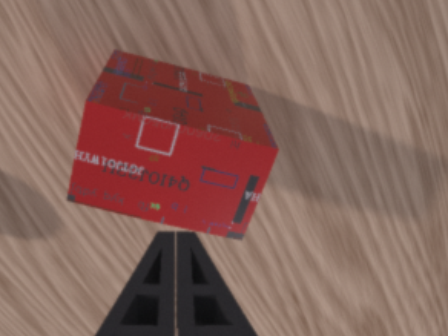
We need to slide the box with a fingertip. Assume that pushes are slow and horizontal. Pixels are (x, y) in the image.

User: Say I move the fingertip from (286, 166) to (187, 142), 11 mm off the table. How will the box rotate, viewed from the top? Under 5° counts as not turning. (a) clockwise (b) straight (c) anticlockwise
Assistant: a
